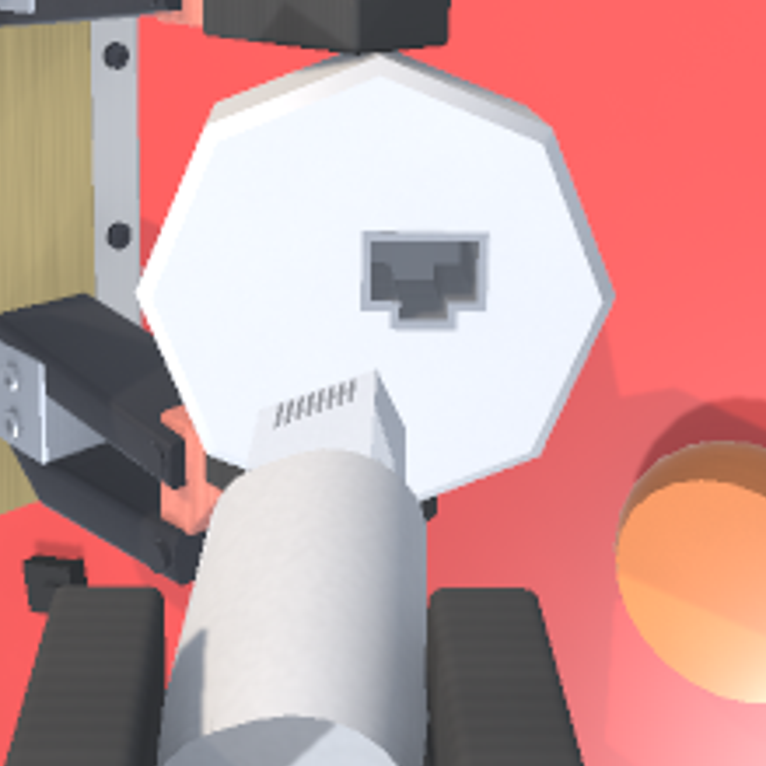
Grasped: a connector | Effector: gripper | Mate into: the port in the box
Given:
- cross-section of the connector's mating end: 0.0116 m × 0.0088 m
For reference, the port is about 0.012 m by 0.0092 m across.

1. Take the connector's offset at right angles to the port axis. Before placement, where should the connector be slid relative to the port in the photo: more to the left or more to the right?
It should be slid more to the right.

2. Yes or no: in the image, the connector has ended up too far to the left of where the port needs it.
Yes

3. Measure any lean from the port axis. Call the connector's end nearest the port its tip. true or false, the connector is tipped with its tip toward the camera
true

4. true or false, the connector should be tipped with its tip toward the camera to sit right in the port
false

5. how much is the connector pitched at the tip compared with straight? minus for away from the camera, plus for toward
+8.9°

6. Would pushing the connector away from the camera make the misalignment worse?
Yes

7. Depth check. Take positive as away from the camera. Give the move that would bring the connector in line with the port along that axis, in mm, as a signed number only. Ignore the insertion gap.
-2.7

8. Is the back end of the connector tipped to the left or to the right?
left

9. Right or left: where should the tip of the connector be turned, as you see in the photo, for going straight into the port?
left

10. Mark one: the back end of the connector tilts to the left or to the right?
left

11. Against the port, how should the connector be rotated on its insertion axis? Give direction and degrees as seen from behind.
Clockwise 24.6°

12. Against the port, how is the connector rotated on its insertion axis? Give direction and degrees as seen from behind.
Anticlockwise 24.6°

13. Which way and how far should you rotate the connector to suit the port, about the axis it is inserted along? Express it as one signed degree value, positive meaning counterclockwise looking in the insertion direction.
-24.6°
